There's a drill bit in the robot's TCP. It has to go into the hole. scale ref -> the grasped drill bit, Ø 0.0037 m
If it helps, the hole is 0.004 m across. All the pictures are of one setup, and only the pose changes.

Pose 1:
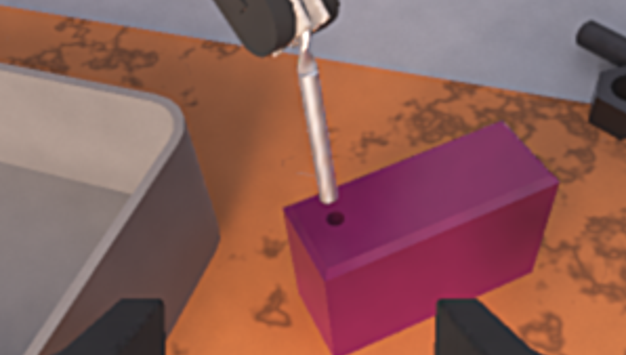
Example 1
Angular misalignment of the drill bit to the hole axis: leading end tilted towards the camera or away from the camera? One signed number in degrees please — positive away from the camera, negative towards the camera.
-18

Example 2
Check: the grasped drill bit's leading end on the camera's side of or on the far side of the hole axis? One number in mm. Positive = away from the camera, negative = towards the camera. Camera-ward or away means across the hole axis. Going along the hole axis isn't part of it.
-0.8

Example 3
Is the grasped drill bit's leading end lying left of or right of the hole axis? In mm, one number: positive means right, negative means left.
-0.8

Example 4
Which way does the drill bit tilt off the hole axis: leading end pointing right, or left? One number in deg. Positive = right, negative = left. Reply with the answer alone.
3

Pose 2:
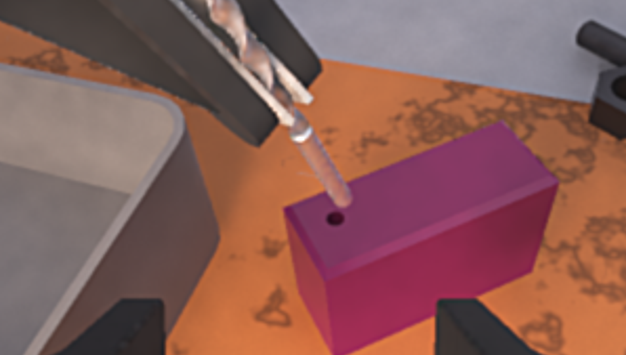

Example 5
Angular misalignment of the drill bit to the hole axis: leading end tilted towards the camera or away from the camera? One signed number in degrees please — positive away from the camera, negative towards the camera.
14

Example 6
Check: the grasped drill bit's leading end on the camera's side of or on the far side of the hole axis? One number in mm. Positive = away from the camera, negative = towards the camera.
-3.9

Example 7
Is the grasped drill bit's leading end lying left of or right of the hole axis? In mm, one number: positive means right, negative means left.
2.0

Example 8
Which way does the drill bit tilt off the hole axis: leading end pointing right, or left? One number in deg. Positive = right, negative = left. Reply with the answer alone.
14
